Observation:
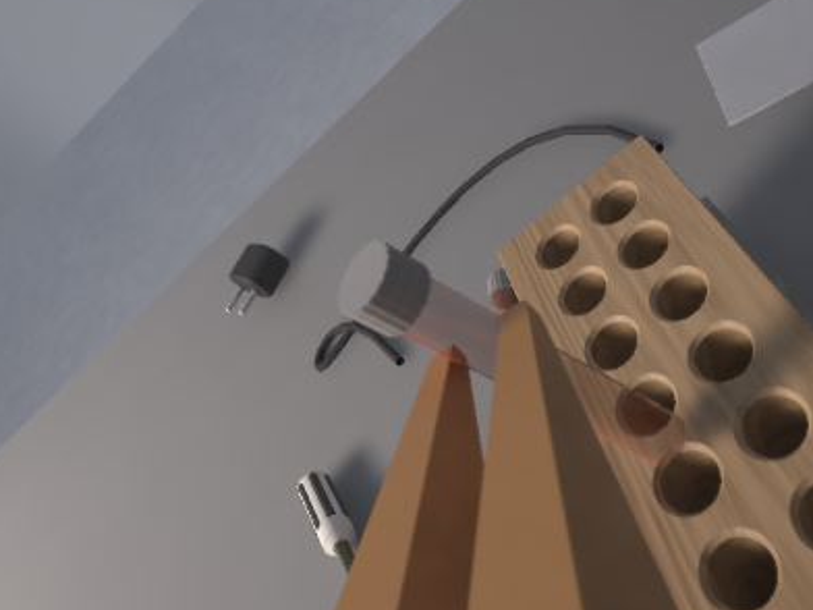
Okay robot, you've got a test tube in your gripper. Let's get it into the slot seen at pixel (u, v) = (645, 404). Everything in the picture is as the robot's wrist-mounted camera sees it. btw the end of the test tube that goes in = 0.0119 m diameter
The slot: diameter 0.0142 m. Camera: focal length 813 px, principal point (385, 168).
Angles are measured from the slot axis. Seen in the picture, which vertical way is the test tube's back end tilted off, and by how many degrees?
Down, 8°
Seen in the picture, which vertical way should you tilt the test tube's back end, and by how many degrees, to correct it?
Up, 8°
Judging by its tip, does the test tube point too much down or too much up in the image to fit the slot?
up
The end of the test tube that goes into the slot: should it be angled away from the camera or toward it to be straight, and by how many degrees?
Away from the camera, 3°
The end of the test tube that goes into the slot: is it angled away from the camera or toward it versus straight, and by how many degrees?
Toward the camera, 3°
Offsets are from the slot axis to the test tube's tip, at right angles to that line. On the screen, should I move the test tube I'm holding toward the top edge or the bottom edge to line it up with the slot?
top
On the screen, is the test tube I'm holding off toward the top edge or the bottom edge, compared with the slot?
bottom
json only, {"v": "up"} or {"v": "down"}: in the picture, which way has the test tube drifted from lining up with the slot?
{"v": "down"}
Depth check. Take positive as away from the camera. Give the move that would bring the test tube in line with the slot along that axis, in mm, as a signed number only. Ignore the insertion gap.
+14
